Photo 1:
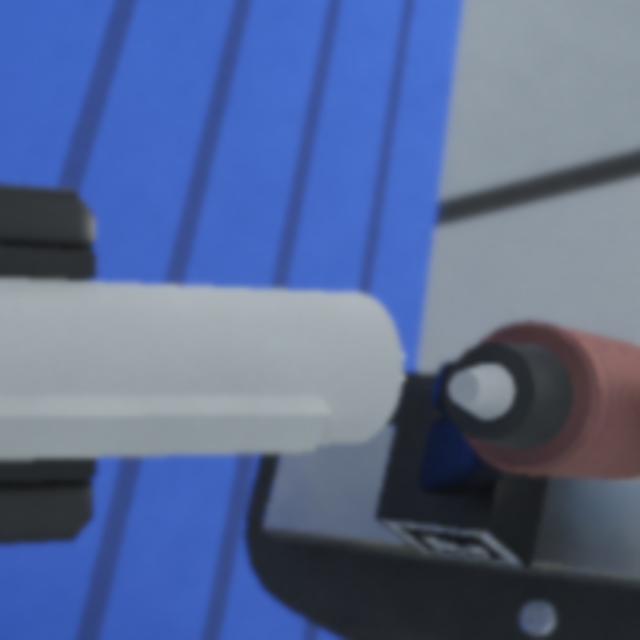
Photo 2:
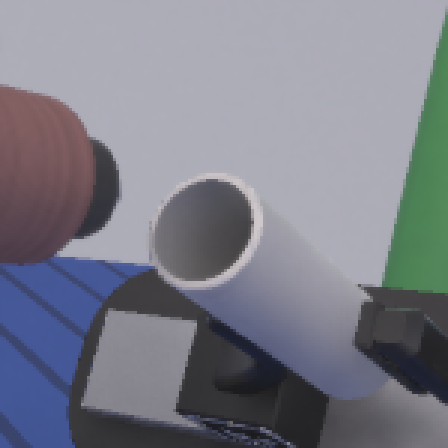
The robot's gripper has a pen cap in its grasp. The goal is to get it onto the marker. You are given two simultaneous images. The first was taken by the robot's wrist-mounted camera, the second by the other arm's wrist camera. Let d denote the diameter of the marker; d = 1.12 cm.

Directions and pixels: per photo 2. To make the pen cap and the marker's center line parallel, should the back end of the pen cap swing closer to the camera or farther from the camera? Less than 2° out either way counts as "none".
closer
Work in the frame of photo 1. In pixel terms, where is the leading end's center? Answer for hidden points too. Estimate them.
(353, 368)
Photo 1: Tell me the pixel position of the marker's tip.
(464, 387)
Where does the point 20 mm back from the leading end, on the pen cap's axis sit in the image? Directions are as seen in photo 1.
(171, 366)
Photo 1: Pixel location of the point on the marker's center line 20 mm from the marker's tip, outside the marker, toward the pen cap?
(352, 371)
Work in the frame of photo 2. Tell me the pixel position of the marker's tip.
(109, 192)
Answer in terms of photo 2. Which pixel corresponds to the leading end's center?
(202, 229)
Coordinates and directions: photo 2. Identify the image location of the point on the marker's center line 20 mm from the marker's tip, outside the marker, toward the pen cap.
(219, 211)
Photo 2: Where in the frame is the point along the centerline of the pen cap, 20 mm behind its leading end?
(277, 289)
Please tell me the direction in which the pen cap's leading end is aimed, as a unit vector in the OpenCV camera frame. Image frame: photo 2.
[-0.58, -0.37, -0.72]
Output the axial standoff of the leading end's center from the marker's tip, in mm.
16.1
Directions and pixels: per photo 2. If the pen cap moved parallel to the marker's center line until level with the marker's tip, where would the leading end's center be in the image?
(112, 216)
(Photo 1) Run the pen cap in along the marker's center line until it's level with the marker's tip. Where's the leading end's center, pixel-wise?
(443, 382)
